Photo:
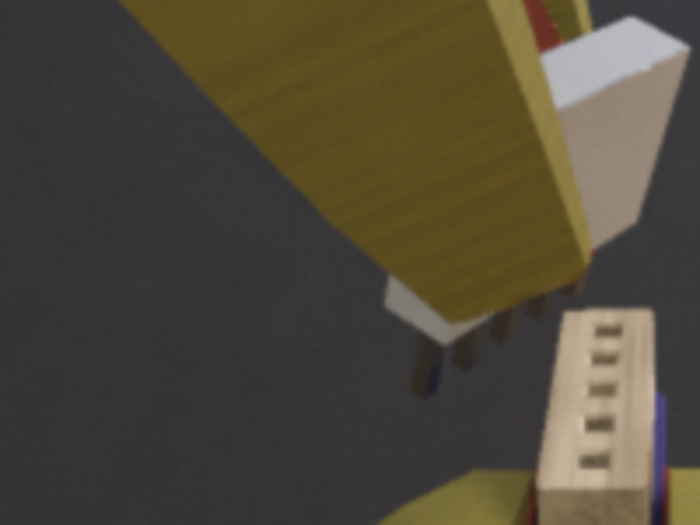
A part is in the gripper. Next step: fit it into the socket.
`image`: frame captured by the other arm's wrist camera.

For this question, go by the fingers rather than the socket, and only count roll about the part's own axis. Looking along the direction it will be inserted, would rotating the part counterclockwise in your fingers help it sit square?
Yes
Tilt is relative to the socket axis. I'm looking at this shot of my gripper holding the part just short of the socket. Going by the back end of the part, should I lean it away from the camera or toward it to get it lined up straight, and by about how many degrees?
Away from the camera, 12°
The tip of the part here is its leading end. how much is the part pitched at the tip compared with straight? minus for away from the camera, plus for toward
-12°
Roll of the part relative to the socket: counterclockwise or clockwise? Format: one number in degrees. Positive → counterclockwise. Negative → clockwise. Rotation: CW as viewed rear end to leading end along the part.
-30
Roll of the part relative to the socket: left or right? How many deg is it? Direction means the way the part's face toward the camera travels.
left, 30°
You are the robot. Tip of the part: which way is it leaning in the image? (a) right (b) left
b
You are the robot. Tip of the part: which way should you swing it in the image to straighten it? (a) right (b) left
a
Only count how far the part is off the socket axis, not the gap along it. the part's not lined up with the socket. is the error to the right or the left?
to the left
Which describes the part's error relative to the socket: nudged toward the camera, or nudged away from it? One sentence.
It's nudged away from the camera.
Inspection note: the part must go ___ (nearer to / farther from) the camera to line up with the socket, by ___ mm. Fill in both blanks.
Nearer to, 12.9 mm
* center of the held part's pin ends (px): [501, 338]
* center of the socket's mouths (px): [600, 388]
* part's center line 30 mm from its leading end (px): [550, 140]
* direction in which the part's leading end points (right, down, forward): [-0.25, 0.74, 0.63]
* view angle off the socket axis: 61°
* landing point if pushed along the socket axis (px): [502, 347]
